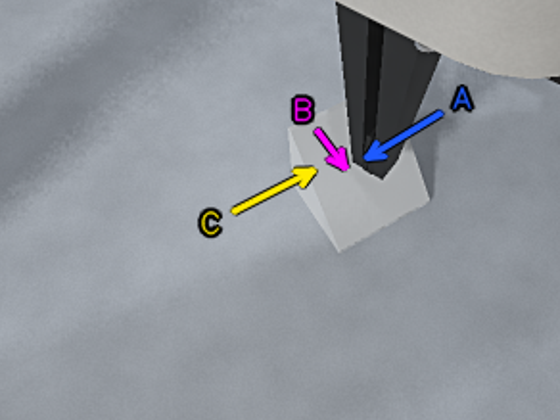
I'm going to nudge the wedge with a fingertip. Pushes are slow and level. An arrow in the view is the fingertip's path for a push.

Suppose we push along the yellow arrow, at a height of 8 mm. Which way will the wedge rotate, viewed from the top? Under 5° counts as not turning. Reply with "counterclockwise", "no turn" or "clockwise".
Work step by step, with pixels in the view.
The push goes from (234, 211) to (312, 171).
In the view, it goes mostly right.
The center of mass is at (354, 166). Projected to the push's height, it's at (353, 175).
The push's line passes above the center of mass.
Pushing right, above the center of mass, turns it clockwise.
Answer: clockwise
